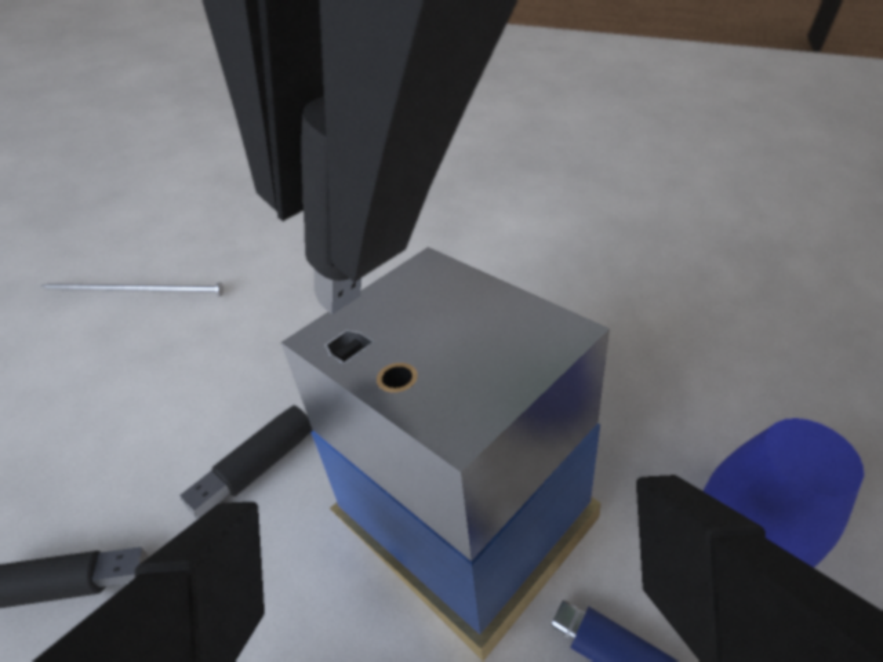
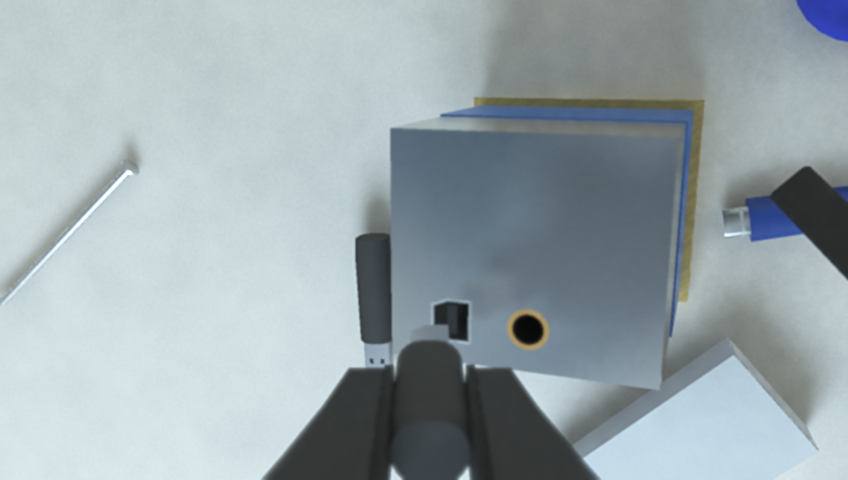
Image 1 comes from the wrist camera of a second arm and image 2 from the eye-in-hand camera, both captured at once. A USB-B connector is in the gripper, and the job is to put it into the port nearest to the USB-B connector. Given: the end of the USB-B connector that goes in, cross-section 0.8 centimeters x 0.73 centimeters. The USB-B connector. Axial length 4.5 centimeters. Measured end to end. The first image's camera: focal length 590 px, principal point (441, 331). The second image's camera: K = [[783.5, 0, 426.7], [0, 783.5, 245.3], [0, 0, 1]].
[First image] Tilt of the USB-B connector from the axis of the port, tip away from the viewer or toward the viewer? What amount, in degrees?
17° away
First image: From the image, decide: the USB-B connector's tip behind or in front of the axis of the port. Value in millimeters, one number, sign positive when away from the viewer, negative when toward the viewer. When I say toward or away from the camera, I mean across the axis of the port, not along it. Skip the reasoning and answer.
-0.3
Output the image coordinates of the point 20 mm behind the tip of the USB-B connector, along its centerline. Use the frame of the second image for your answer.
(429, 384)
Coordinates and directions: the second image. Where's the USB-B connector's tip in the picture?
(429, 343)
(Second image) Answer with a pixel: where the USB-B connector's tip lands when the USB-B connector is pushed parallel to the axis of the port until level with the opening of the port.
(452, 320)
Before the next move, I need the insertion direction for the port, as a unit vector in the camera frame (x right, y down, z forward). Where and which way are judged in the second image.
[0.34, -0.22, 0.91]
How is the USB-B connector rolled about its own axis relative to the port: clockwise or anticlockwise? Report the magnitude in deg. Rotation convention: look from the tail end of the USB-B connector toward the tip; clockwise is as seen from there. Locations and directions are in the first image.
0°
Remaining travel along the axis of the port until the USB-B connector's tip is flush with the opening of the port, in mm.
14.7 mm
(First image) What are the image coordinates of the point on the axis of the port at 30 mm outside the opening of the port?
(318, 234)
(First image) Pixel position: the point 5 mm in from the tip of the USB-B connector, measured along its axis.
(335, 281)
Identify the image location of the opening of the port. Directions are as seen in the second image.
(450, 320)
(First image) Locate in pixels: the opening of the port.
(347, 344)
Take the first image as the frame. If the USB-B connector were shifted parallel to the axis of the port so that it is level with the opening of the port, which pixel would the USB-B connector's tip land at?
(348, 345)
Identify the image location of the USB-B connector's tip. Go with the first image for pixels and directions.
(335, 295)
